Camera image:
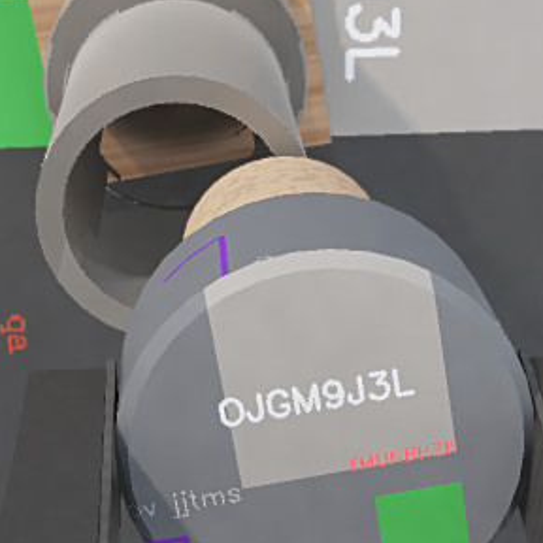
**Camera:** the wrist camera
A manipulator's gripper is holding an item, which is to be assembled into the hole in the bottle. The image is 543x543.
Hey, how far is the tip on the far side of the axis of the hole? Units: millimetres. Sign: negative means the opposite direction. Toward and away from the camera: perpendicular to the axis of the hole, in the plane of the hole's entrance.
+5.0
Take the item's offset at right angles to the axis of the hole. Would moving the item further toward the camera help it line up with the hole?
Yes
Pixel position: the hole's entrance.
(176, 212)
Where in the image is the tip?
(284, 254)
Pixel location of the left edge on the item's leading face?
(182, 265)
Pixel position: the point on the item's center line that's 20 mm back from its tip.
(302, 336)
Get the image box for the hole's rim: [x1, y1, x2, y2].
[62, 102, 289, 316]
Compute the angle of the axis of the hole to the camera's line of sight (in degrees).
19
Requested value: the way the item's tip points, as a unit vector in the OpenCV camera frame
[-0.04, -0.30, 0.95]
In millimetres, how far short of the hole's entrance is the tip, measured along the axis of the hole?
1.8 mm
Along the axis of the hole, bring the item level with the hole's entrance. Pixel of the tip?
(283, 248)
